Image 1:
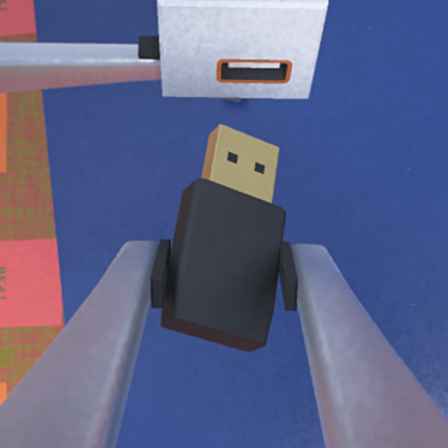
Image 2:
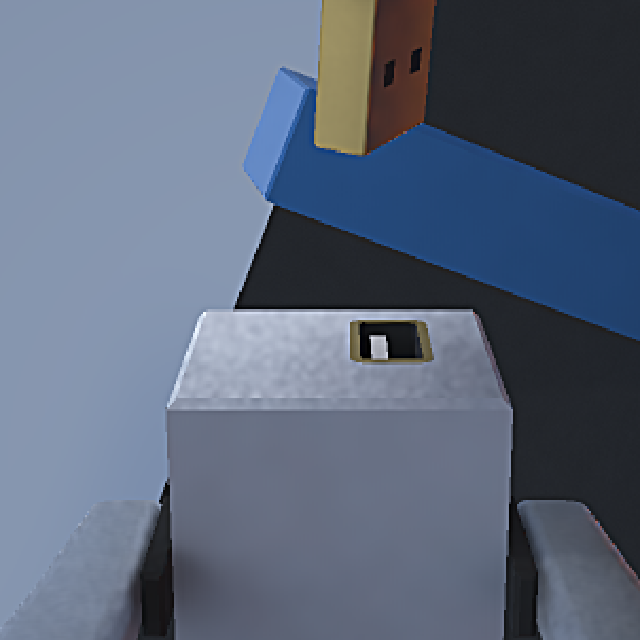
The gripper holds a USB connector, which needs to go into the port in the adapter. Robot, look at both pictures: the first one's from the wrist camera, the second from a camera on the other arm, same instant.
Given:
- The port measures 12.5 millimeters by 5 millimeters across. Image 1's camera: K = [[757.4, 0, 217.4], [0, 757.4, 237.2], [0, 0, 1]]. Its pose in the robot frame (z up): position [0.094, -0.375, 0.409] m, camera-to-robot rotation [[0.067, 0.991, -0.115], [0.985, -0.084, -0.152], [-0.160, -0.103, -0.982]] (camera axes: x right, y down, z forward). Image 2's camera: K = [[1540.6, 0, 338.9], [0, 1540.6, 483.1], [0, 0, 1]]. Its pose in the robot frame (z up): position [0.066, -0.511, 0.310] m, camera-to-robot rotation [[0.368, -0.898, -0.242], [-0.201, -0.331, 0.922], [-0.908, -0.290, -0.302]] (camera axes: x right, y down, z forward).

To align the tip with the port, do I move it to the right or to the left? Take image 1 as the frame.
Right
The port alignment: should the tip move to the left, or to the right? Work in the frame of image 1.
Right
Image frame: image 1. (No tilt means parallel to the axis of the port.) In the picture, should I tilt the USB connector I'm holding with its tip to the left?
Yes
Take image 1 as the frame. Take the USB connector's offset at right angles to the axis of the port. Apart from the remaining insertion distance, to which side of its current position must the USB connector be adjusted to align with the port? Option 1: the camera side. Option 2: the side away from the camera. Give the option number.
2
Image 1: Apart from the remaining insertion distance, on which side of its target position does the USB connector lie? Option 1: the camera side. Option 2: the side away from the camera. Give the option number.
1
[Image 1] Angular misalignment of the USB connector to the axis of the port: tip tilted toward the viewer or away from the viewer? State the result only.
Toward
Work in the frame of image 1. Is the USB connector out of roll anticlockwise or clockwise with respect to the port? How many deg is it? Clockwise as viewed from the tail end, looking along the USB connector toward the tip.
Clockwise, 25 degrees
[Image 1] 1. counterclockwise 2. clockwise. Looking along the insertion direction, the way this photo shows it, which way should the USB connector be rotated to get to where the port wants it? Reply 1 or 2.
1
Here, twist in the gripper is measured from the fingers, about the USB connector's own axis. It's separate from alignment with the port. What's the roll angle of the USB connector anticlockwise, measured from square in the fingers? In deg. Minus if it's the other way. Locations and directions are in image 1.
-26
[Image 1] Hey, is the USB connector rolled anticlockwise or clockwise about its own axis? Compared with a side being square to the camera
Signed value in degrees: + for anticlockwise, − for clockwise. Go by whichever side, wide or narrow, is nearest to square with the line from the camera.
-23
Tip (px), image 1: [244, 140]
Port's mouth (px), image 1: [253, 71]
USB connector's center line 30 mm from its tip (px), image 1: [219, 298]
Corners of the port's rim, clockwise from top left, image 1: [221, 62], [288, 63], [285, 80], [220, 79]
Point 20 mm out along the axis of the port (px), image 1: [256, 158]
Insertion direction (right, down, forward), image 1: [0.00, -0.88, 0.47]
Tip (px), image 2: [370, 134]
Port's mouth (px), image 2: [389, 340]
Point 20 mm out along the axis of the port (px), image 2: [392, 97]
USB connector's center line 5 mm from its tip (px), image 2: [375, 71]
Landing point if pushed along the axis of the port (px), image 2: [368, 347]
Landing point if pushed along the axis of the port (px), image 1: [242, 64]
